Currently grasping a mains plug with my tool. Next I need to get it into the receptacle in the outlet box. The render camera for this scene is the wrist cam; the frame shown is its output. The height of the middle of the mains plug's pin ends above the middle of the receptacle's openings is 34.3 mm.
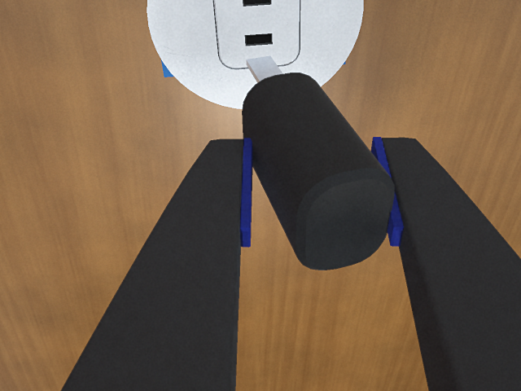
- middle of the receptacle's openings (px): [257, 20]
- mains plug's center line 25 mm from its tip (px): [290, 133]
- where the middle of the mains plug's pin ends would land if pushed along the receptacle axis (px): [250, 24]
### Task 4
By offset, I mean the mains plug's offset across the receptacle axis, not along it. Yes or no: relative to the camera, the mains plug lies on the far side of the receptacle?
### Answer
Yes
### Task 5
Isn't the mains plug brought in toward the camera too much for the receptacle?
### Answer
No
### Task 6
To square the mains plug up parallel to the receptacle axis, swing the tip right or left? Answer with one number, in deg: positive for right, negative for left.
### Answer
+13
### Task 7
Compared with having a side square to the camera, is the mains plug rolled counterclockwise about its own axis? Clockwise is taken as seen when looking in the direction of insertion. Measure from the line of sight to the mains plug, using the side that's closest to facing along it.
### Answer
no
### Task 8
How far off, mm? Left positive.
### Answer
2 mm
